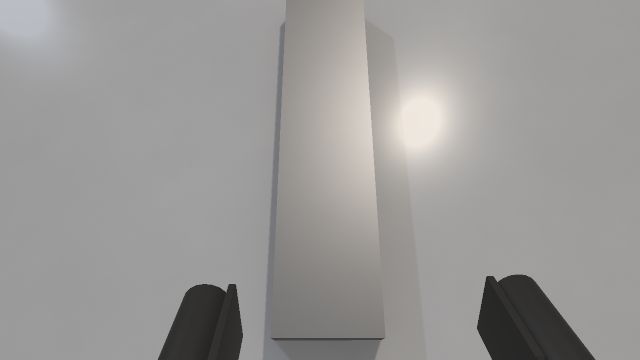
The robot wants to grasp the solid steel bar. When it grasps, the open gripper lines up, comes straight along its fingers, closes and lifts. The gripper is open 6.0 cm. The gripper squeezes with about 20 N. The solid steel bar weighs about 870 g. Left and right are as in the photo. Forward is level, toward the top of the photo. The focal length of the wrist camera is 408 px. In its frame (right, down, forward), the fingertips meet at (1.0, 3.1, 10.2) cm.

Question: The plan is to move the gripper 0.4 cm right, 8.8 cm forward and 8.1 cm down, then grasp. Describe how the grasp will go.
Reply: A finger hits the solid steel bar on the way in.

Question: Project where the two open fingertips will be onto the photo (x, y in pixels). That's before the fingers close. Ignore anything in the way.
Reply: (290, 155) and (406, 152)

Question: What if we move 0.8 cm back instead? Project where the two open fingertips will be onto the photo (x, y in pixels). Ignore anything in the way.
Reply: (237, 342) and (485, 334)

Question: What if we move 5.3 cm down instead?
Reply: (266, 329) and (430, 324)
